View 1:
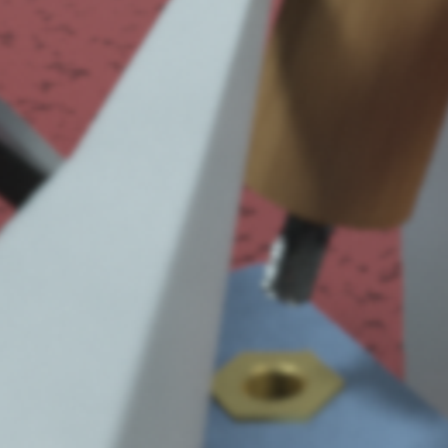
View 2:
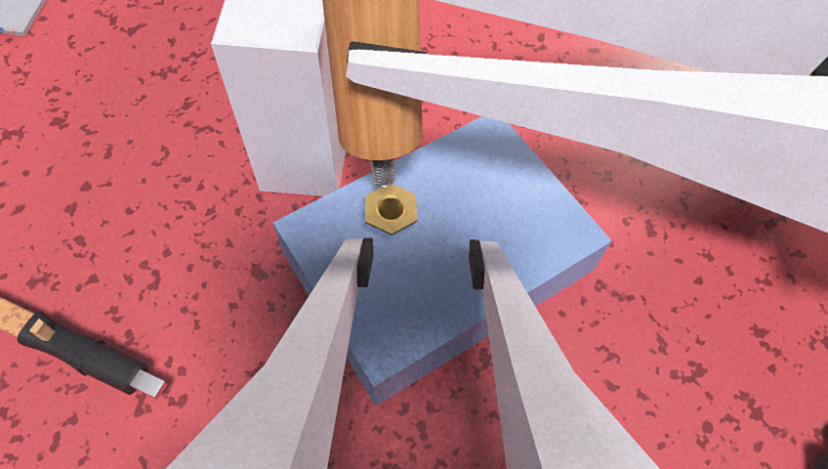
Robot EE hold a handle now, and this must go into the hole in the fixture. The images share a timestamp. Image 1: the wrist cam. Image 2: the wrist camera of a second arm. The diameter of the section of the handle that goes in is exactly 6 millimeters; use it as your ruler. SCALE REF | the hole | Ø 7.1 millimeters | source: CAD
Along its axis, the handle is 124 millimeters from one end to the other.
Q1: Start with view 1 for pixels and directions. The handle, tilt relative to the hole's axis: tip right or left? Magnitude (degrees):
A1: 19 degrees left
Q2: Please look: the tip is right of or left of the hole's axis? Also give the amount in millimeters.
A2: 2.0 mm right
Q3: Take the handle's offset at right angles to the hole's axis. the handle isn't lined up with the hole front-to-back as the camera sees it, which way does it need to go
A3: forward, toward the camera
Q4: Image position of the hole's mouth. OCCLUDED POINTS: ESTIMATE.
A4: (273, 382)
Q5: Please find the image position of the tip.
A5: (285, 293)
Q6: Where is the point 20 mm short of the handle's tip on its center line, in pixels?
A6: (338, 137)
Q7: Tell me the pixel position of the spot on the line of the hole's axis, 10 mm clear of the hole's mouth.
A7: (269, 307)
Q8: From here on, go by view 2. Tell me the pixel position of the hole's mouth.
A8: (390, 207)
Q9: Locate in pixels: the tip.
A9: (383, 180)
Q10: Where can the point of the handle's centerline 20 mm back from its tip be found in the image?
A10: (379, 115)
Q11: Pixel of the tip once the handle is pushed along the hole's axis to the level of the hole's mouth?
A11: (384, 202)
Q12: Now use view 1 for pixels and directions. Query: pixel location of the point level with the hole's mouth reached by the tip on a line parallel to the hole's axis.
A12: (290, 374)
